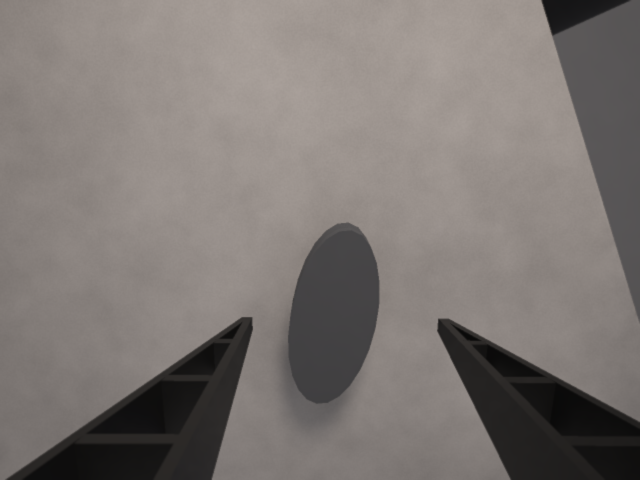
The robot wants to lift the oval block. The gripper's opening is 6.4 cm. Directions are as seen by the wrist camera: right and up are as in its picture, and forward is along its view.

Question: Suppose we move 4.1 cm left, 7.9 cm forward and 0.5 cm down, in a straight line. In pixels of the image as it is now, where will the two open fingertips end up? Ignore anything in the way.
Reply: [198, 304] and [318, 305]

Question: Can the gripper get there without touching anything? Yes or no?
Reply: No

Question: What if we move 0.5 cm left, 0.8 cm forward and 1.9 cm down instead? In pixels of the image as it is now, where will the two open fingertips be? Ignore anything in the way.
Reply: [241, 371] and [416, 373]

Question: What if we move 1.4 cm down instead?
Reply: [252, 365] and [437, 366]

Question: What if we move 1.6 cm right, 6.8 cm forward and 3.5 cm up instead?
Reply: [305, 228] and [432, 229]

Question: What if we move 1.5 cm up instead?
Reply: [252, 278] and [437, 280]

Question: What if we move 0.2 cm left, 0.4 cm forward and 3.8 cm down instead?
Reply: [249, 429] and [429, 430]
